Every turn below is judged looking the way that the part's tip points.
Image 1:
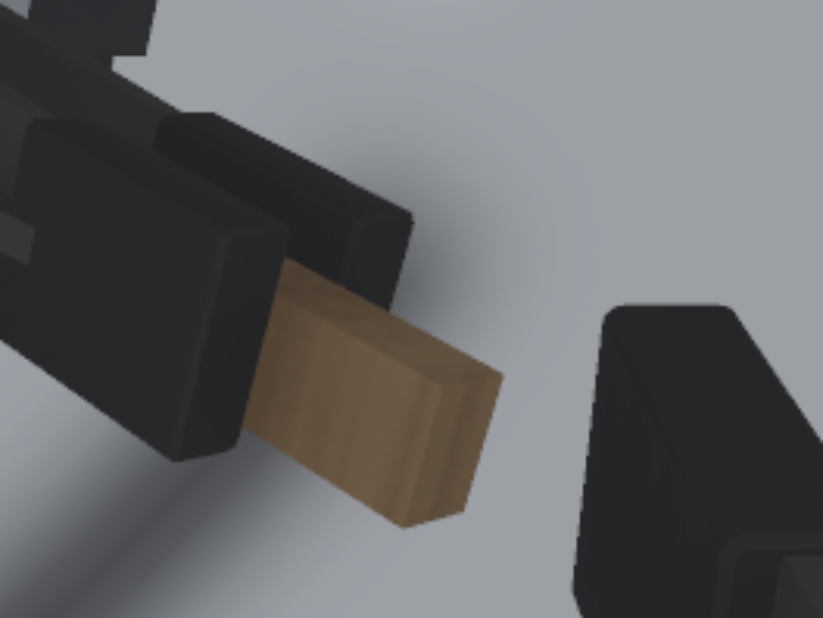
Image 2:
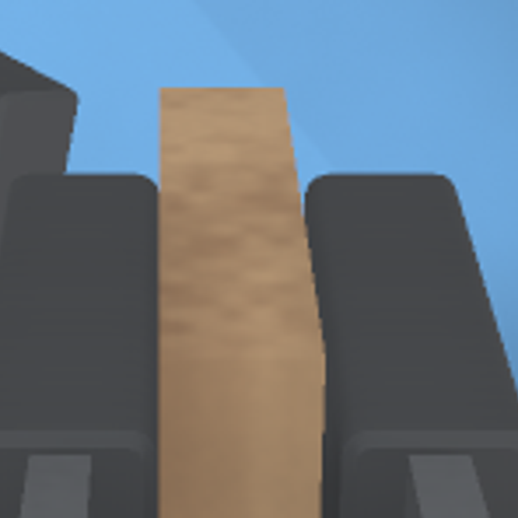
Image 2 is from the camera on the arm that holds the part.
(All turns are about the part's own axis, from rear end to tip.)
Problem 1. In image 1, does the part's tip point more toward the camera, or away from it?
Toward
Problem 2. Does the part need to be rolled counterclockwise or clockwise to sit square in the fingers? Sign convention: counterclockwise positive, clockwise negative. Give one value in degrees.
0.0
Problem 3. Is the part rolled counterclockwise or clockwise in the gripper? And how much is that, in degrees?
0.0°
